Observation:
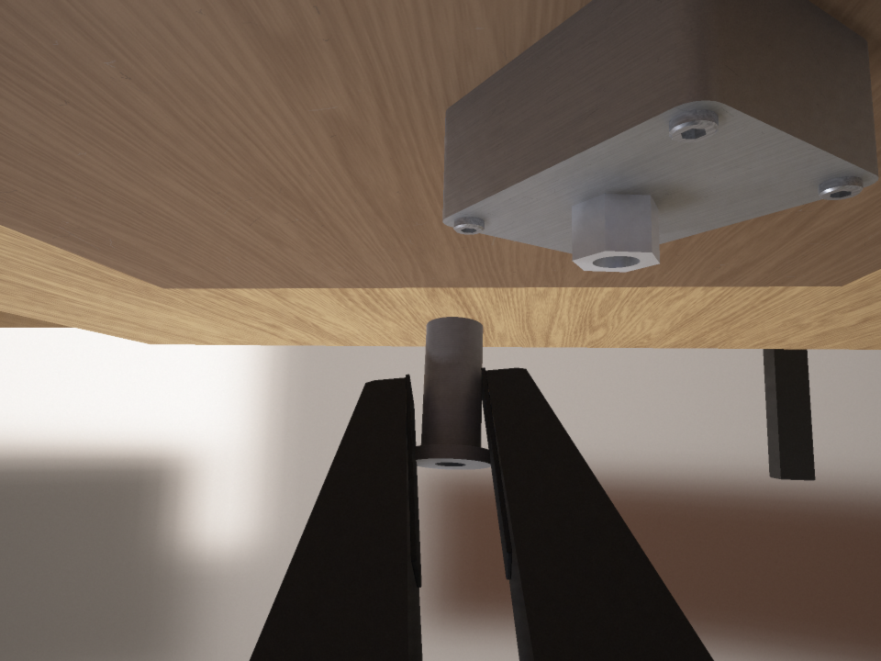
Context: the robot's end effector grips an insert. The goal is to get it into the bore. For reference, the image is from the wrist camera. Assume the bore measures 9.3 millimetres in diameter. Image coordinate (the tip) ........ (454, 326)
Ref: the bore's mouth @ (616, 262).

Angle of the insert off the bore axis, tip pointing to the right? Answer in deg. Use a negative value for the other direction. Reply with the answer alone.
-1

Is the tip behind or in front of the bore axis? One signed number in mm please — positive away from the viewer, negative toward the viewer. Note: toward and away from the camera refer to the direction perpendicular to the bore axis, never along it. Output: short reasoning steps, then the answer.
Tip at (454, 326), bore at (616, 262)
Gap along the axis ≈ 17.8 mm
Pushed straight in, it lands at (457, 219)
Its miss has a component of 45.4 px toward the viewer
Scale that way ≈ 1.56 px/mm
Offset = 45.4 / 1.56 = 29.1 mm
Final answer: -29.1

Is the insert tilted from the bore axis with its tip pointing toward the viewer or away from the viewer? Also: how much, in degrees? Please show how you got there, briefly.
If it were straight, the insert would be seen about 81° from end-on
It's seen about 70° from end-on
Its back end leans 81 - 70 = 11° toward the viewer, so its tip points away from the viewer
Final answer: 11° away
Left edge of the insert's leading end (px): (426, 327)
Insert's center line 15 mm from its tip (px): (451, 419)
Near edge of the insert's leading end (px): (450, 316)
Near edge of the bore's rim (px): (618, 256)
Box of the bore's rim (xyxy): [592, 256, 640, 267]
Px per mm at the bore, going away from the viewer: 1.4
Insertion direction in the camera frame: [0.02, -0.99, 0.15]
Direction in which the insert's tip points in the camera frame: [0.04, -0.94, 0.33]
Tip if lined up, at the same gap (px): (617, 349)
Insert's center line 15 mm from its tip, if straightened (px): (452, 421)
